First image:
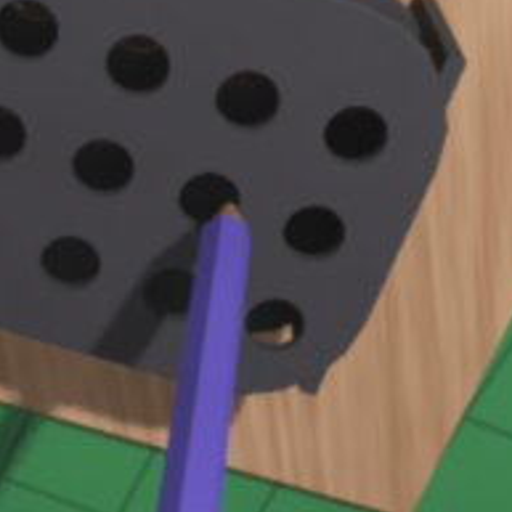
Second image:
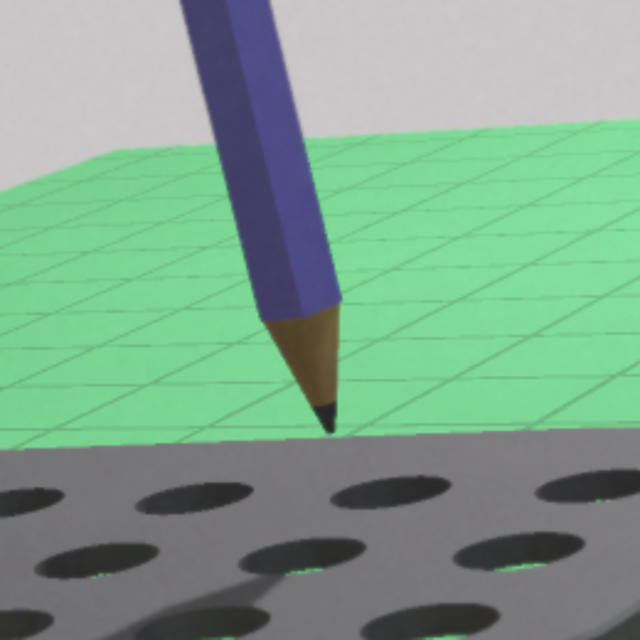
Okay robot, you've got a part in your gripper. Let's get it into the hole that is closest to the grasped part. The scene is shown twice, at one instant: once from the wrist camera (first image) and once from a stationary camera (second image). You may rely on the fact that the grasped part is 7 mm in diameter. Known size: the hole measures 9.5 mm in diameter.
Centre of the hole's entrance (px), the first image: (209, 201)
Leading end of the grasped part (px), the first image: (230, 202)
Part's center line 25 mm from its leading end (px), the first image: (218, 291)
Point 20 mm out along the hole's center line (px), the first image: (211, 261)
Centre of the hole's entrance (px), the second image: (301, 555)
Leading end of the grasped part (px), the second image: (331, 432)
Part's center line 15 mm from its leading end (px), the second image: (282, 236)
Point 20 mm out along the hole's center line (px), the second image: (262, 286)
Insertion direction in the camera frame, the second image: [0.14, 0.95, 0.28]
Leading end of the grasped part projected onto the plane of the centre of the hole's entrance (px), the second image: (346, 538)
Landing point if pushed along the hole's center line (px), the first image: (229, 180)

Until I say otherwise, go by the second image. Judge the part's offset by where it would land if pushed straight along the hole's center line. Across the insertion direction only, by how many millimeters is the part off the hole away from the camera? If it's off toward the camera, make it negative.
+3 mm

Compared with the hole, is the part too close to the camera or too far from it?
Too far

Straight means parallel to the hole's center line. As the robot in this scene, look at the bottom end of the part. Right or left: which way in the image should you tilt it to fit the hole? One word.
left

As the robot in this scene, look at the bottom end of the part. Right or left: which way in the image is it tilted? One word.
right

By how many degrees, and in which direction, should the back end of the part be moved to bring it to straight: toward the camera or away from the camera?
3°, away from the camera

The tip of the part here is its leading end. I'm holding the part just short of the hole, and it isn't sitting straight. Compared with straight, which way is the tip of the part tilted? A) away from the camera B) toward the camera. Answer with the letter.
A

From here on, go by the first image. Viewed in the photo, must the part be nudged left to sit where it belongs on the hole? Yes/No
Yes

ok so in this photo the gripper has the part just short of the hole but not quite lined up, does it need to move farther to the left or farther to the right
farther to the left

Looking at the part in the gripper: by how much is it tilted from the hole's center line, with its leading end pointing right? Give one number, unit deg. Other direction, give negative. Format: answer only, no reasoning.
5

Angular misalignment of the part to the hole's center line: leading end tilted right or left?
Right
